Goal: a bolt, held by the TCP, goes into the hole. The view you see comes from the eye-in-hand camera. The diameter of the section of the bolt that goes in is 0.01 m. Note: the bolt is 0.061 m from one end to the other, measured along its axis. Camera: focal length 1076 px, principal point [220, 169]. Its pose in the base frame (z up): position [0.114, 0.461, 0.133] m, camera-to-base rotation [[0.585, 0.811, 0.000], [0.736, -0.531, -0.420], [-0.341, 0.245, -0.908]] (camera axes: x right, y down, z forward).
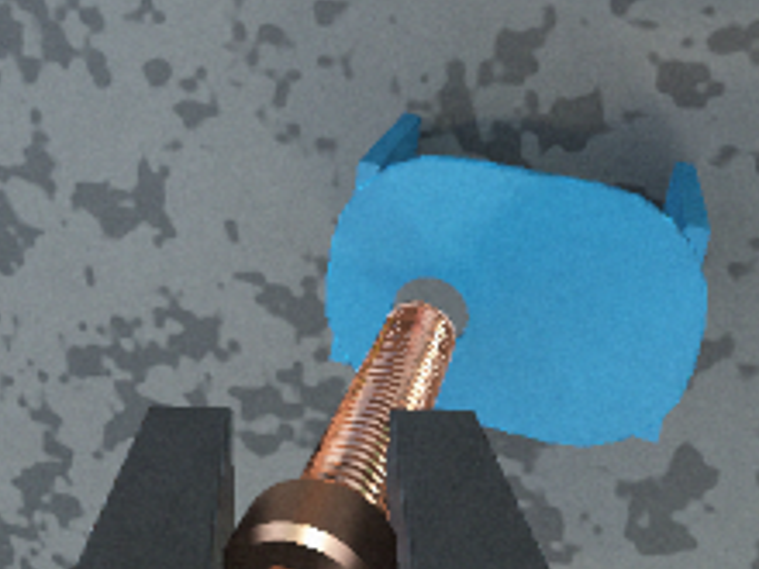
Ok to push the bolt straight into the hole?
Yes. It's lined up and straight, so push it straight in.
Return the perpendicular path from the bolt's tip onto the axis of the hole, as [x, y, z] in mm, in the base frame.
[0.2, -0.2, 0.0]
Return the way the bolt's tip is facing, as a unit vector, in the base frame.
[0.00, 0.00, -1.00]
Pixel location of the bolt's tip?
[420, 334]
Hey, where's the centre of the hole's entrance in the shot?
[429, 313]
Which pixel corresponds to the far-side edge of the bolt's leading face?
[407, 363]
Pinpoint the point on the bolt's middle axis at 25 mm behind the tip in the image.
[382, 418]
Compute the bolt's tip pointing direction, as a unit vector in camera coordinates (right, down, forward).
[0.34, -0.25, 0.91]
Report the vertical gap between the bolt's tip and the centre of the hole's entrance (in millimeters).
8.2
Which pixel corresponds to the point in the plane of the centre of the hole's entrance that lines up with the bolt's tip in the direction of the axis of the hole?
[430, 312]
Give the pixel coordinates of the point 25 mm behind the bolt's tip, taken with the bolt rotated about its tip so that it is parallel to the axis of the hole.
[382, 418]
